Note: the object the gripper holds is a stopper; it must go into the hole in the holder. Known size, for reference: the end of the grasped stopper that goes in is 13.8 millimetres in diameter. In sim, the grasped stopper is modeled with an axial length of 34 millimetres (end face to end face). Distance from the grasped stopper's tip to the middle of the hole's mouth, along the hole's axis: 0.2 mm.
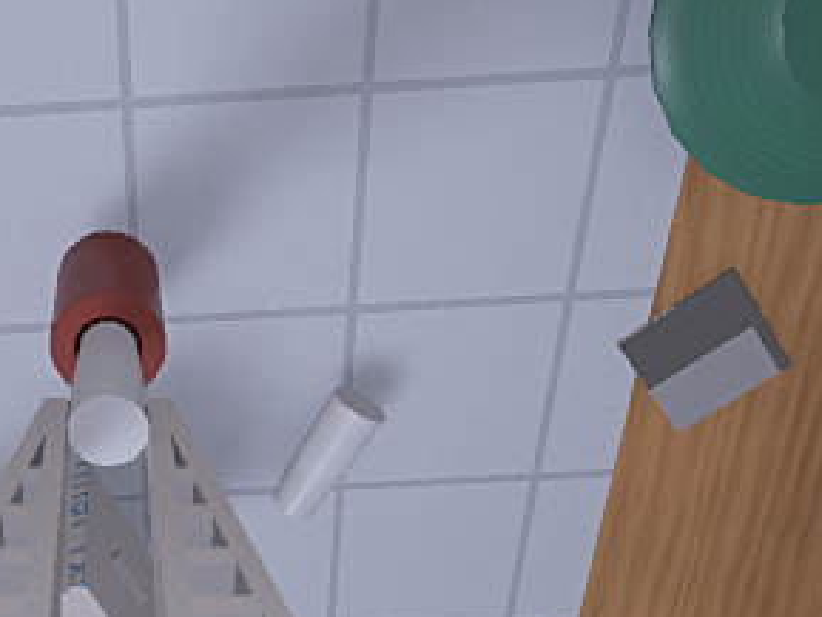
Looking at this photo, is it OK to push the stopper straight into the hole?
Yes. It's lined up and straight, so push it straight in.
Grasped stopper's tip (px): (108, 347)
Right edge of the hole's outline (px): (142, 347)
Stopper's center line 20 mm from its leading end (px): (108, 393)
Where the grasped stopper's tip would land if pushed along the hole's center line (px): (108, 346)
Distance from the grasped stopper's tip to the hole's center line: 0 mm
